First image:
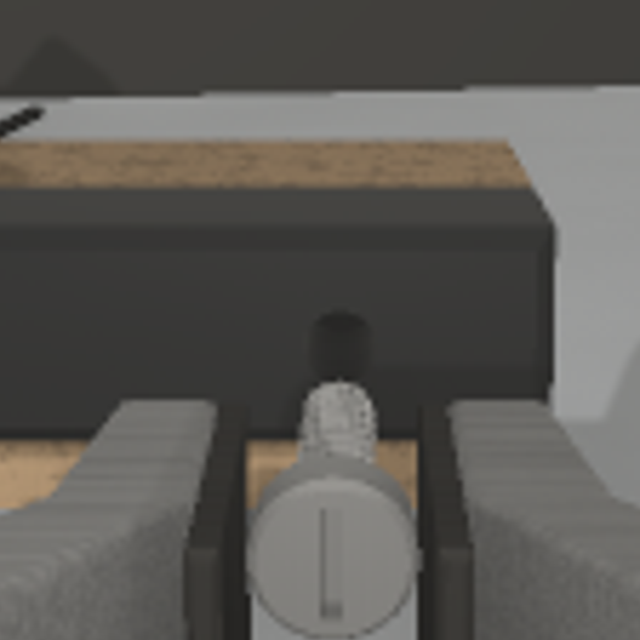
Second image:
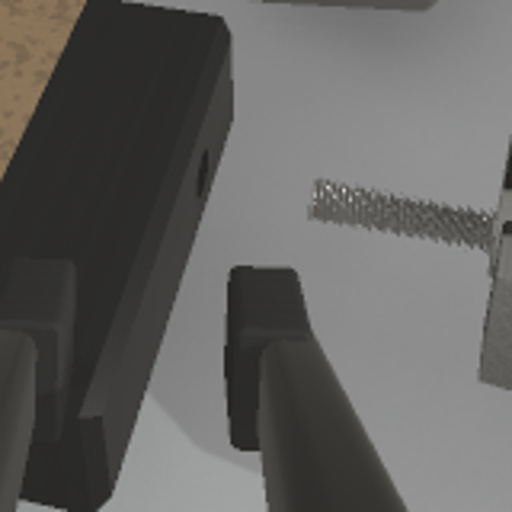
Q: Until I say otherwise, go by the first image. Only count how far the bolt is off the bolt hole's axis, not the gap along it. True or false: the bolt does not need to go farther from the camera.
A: True

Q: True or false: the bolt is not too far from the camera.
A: False
